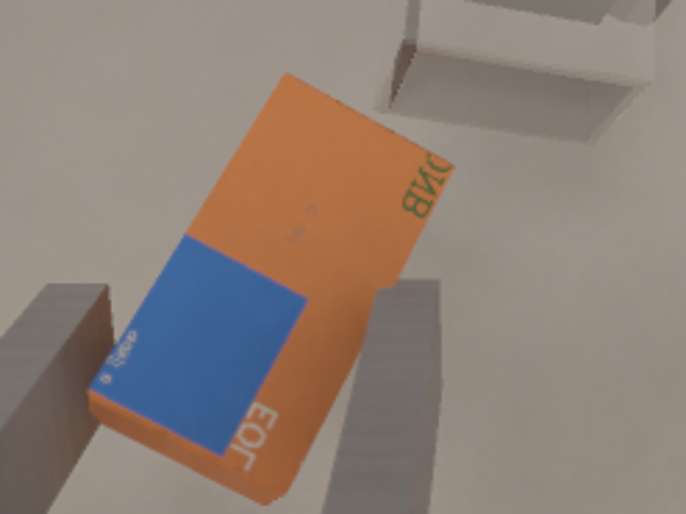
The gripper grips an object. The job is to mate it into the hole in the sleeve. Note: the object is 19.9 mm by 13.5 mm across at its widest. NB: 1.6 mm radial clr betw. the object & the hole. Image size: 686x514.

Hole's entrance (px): [507, 99]
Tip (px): [359, 139]
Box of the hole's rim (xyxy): [388, 50, 633, 141]
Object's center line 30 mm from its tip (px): [217, 391]
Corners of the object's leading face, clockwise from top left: [289, 73], [452, 163], [423, 198], [273, 116]
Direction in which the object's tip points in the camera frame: [0.39, -0.79, 0.47]
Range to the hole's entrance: 13.5 cm
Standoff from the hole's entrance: 5 mm
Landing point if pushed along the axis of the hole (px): [365, 95]

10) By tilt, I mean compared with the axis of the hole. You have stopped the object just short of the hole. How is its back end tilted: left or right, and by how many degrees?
Left, 20°

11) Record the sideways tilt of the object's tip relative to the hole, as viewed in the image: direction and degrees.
Right, 20°

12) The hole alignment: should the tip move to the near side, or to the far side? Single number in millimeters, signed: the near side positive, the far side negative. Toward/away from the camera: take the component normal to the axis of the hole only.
3

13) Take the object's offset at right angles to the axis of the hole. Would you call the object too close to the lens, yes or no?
No

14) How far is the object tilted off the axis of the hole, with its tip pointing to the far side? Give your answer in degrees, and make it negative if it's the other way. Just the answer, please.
4

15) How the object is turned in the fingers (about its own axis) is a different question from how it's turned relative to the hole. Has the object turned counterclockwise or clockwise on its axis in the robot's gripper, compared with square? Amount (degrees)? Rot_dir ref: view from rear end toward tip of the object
Clockwise, 19°
